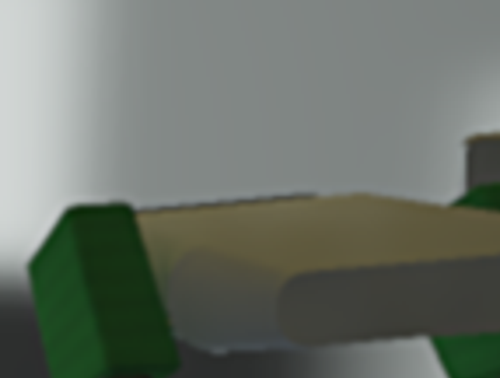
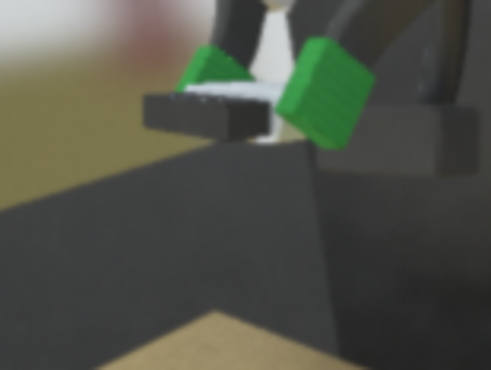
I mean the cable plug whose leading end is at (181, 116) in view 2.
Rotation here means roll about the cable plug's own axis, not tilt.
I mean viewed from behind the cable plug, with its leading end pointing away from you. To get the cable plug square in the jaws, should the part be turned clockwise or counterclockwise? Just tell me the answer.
clockwise

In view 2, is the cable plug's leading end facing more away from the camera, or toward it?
toward

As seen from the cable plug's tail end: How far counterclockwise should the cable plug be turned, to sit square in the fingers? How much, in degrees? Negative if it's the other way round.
-3
